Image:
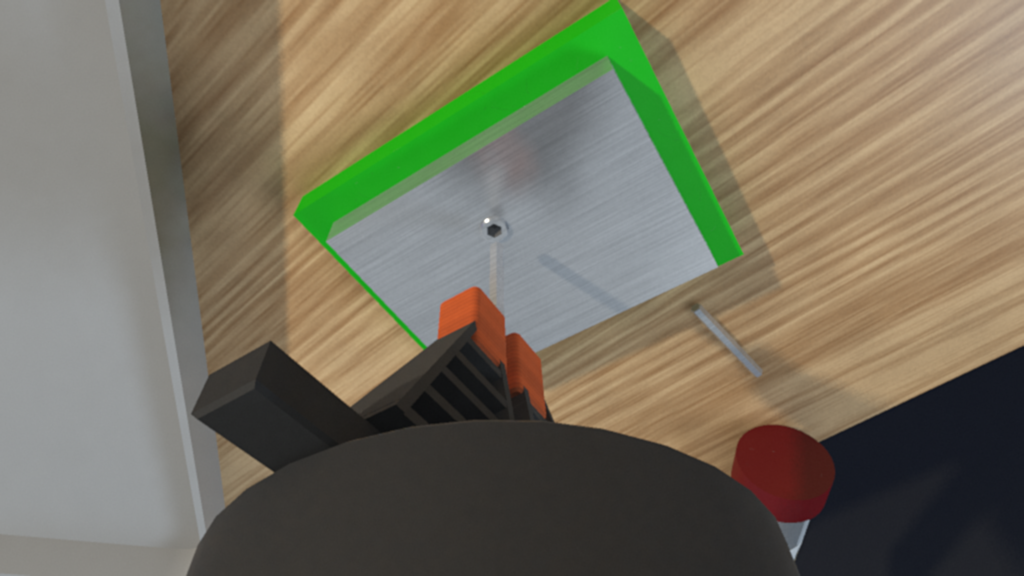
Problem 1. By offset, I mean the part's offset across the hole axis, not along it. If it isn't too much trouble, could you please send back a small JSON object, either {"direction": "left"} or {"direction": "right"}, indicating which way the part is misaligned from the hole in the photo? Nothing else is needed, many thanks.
{"direction": "right"}
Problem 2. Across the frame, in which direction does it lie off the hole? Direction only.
right
